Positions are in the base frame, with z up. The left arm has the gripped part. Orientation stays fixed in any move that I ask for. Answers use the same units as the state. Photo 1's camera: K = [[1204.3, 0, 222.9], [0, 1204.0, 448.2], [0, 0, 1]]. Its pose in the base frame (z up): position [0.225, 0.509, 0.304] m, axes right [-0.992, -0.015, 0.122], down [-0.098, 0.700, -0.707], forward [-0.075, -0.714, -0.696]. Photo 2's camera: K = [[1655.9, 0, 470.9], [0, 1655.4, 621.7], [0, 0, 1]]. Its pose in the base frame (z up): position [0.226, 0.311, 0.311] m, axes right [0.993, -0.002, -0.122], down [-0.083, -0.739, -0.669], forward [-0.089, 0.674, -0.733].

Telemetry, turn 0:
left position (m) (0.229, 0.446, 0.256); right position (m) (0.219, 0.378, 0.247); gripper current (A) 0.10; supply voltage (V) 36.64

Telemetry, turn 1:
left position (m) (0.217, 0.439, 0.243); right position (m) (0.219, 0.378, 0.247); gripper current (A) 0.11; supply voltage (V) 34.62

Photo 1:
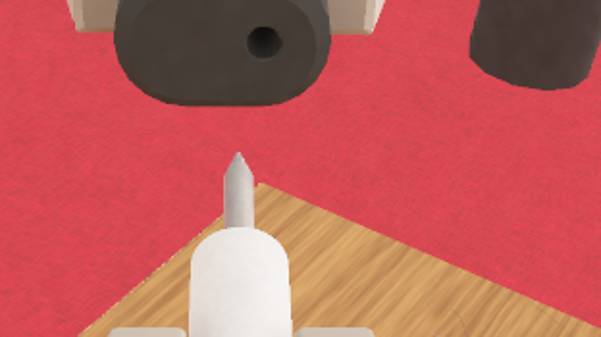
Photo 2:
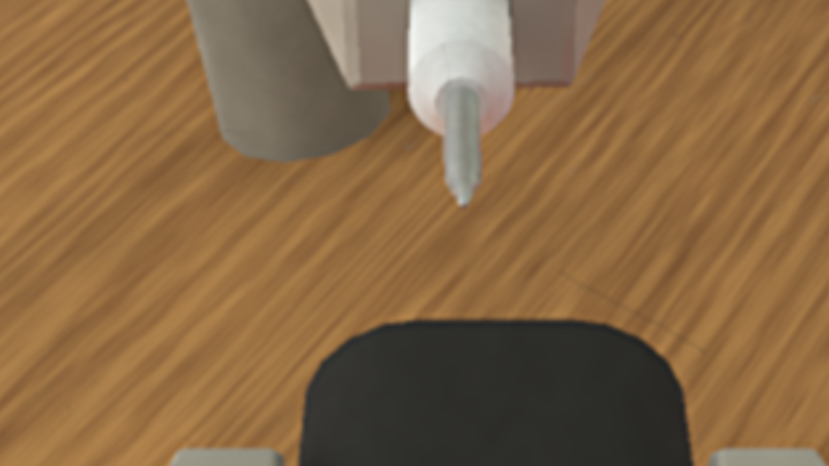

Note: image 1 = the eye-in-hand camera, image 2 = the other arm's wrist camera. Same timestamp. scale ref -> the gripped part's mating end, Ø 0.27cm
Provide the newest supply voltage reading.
34.62 V
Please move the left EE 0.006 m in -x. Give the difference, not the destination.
(-0.006, 0.000, 0.000)
